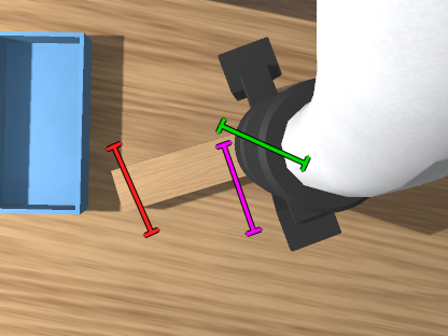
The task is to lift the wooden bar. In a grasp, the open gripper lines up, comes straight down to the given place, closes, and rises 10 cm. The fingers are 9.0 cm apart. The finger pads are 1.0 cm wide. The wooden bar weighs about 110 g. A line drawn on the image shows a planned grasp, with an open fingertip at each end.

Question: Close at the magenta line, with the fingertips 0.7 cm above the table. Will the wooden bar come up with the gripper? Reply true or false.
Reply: false
